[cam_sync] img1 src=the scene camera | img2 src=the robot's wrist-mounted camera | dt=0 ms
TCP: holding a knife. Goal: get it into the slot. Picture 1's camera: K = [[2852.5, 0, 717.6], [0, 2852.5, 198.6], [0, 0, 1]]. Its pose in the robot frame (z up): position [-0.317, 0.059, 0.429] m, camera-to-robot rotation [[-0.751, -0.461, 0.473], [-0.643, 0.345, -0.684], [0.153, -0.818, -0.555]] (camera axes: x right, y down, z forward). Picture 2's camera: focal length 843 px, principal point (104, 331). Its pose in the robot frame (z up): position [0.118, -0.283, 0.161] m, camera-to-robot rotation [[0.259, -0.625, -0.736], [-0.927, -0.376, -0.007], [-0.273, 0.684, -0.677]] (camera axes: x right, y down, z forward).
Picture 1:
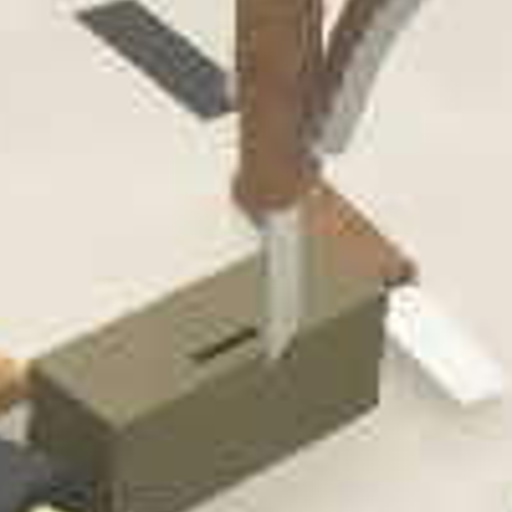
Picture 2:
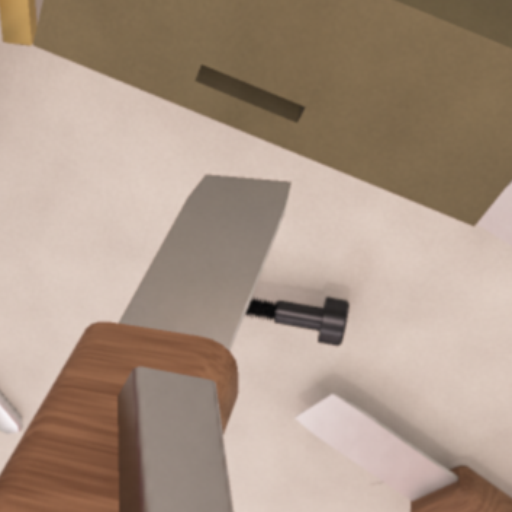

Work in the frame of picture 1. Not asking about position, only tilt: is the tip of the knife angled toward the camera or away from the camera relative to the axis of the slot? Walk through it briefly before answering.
If it were straight, the knife would be seen about 52° from end-on
It's seen about 48° from end-on
Its rear end leans 52 - 48 = 4° toward the camera, so its tip points away from the camera
=> away

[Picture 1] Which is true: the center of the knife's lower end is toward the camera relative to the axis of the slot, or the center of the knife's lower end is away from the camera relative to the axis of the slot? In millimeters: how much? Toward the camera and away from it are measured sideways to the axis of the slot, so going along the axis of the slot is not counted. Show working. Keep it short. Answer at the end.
Picture 1: tip at (282, 345), slot at (225, 345)
Picture 2: tip at (247, 179), slot at (249, 94)
Let g be the gap along the axis, d the offset away from picture 1's camera, and s the offset to the right in picture 1
s ≈ 12.3 mm
In picture 1 it looks 0.7 mm out along the axis: 0.79 g + 0.61 d - 0.01 s = 0.7
In picture 2 it looks 13.3 mm out along the axis: 0.49 g - 0.54 d + 0.68 s = 13.3
Solving: g = 4.8 mm, d = -4.8 mm
=> 4.8 mm toward

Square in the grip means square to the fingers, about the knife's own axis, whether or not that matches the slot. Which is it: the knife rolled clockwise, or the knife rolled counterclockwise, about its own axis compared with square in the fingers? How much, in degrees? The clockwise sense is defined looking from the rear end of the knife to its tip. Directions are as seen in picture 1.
27 degrees counterclockwise

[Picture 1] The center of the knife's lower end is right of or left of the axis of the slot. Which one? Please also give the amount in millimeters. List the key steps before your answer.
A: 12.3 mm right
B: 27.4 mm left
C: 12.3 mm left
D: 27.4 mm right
Tip at (282, 345), slot at (225, 345)
Gap along the axis ≈ 4.7 mm
Pushed straight in, it lands at (281, 362)
Its miss has a component of 56.5 px right
Scale that way ≈ 4.59 px/mm
Offset = 56.5 / 4.59 = 12.3 mm
=> A

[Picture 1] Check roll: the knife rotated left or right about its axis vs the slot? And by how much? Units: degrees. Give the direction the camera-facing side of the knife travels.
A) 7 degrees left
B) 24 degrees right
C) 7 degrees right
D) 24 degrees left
B
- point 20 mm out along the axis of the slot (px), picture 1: (231, 272)
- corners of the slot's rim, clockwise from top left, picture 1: (189, 357), (252, 326), (261, 333), (199, 364)
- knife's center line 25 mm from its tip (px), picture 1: (282, 258)
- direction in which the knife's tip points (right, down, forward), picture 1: [-0.09, 0.78, 0.62]
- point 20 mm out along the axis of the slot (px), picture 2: (228, 161)
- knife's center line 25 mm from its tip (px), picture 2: (205, 267)
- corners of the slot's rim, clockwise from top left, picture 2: (201, 64), (305, 107), (297, 123), (194, 81)
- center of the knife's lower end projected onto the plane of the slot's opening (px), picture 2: (252, 164)

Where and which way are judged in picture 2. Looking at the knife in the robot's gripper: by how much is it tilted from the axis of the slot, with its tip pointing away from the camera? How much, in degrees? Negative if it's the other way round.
1
